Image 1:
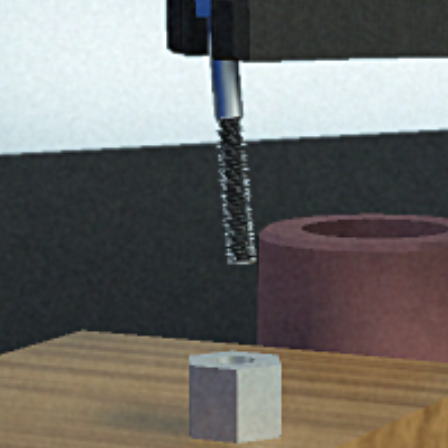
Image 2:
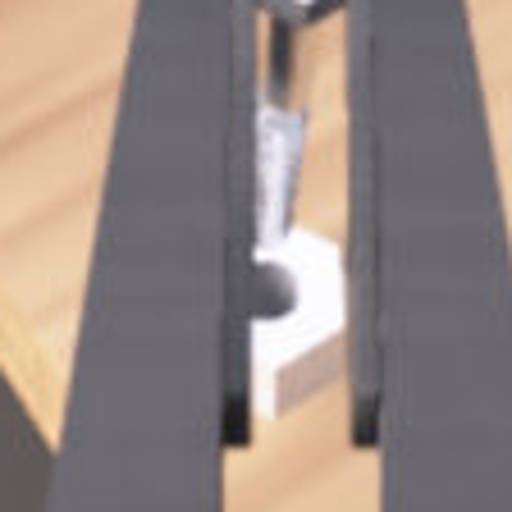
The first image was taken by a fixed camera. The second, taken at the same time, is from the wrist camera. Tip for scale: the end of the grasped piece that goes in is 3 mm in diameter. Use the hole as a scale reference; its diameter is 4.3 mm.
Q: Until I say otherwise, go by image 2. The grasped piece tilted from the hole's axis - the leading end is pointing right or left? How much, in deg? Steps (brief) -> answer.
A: Leading end at (266, 229)
20 mm back along its center line: (293, 35)
If it were straight, that would be at (262, 52)
The difference has a component of 31.0 px right
At about 18.74 px/mm, that's 31.0 / 18.74 = 1.7 mm
Its tail end leans asin(1.7 / 20) = 5° that way, so its leading end points left
So: Left, 5 deg
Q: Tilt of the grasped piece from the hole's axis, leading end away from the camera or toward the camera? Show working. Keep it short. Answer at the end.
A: If it were straight, the grasped piece would be seen about 27° from end-on
It's seen about 31° from end-on
Its tail end leans 31 - 27 = 4° away from the camera, so its leading end points toward the camera
So: Toward
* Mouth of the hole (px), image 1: (234, 360)
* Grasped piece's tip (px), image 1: (242, 262)
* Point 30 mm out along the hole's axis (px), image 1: (234, 58)
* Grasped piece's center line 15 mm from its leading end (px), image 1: (228, 111)
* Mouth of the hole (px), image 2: (268, 290)
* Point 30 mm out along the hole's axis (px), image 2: (263, 36)
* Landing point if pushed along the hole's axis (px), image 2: (268, 303)
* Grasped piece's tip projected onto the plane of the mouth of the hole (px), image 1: (242, 359)
